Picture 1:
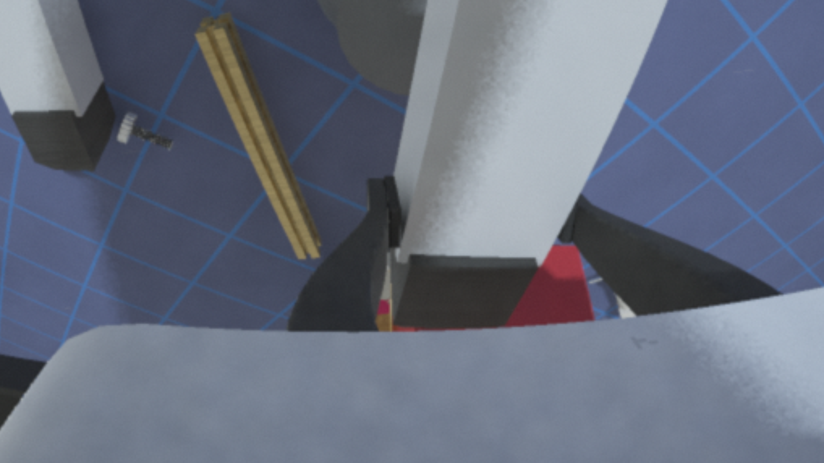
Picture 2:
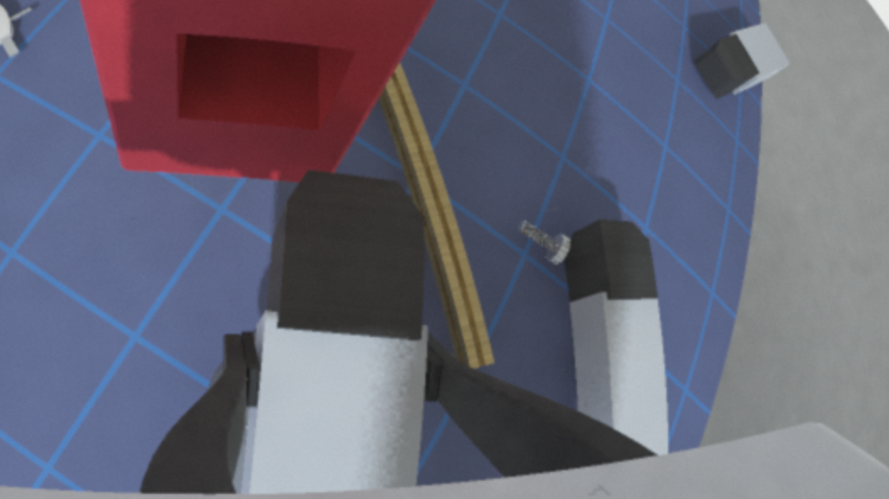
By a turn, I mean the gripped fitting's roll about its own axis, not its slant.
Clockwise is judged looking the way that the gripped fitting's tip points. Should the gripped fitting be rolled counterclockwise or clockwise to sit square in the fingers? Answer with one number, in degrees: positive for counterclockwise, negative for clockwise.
0
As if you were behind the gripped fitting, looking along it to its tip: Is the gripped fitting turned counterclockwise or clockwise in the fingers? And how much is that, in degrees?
0 degrees
